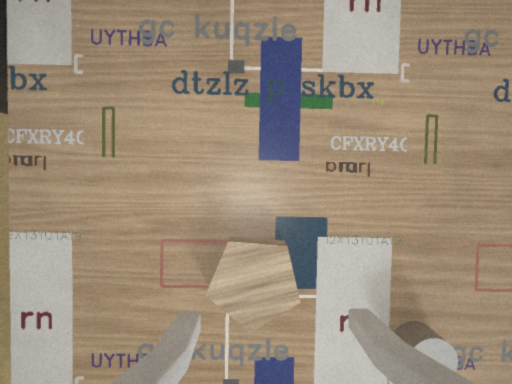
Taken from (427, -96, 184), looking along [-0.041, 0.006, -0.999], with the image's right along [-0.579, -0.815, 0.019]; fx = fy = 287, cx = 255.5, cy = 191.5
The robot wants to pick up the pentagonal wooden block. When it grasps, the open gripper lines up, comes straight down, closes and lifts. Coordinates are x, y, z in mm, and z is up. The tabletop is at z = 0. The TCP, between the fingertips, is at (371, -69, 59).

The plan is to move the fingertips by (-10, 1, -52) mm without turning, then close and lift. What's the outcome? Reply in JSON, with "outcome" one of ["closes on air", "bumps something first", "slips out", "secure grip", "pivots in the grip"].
{"outcome": "bumps something first"}

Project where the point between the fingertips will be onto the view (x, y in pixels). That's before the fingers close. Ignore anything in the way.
(275, 294)

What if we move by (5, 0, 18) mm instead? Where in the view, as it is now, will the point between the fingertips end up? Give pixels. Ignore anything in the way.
(271, 333)

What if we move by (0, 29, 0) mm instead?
(221, 357)

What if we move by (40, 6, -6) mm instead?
(213, 252)

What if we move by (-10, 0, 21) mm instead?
(295, 370)

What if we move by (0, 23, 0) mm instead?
(233, 350)

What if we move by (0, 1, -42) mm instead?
(267, 287)
